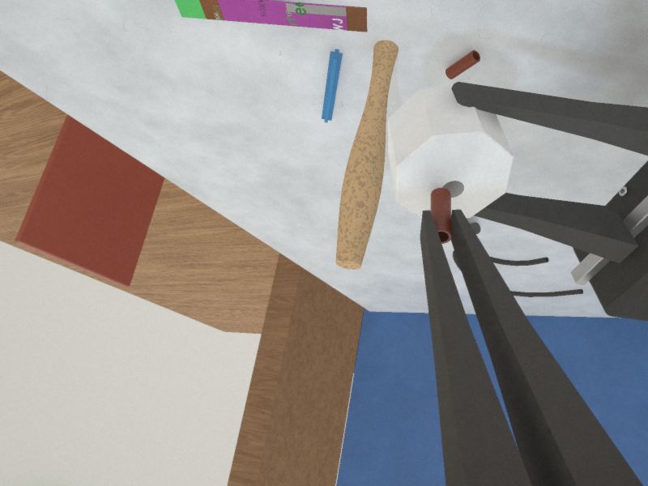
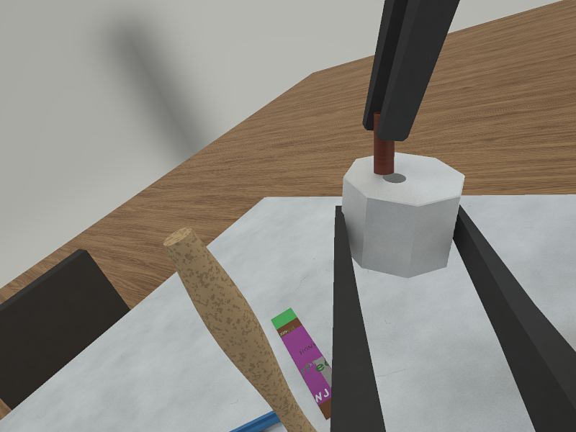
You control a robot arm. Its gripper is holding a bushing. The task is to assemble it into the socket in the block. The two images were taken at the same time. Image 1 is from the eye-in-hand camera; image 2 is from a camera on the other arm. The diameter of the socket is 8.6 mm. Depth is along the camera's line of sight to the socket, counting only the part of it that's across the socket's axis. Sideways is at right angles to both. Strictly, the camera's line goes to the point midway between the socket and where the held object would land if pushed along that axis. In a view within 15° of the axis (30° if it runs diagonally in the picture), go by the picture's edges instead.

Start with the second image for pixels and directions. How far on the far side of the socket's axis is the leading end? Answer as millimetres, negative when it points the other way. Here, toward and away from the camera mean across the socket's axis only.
2.7
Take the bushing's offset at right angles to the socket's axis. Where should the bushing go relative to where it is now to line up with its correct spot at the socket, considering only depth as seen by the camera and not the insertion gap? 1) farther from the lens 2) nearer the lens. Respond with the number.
2
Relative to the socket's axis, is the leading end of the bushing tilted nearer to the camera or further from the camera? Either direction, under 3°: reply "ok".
Nearer
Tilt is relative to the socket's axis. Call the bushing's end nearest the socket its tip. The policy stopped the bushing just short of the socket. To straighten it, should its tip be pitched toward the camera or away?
Its tip should be pitched away from the camera.
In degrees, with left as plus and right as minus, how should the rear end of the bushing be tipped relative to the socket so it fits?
-5°
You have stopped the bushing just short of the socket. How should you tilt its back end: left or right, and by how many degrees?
Right, 5°
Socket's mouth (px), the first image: (452, 189)
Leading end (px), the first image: (440, 195)
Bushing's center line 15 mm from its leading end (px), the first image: (440, 222)
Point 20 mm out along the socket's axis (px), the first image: (463, 226)
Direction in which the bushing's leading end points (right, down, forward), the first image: [0.14, -0.73, 0.67]
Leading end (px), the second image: (383, 172)
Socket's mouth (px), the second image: (394, 177)
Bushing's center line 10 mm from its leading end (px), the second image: (384, 146)
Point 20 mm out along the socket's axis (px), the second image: (400, 126)
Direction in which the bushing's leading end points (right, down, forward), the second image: [0.07, 0.93, 0.37]
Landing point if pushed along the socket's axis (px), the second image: (383, 173)
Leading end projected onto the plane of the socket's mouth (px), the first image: (440, 193)
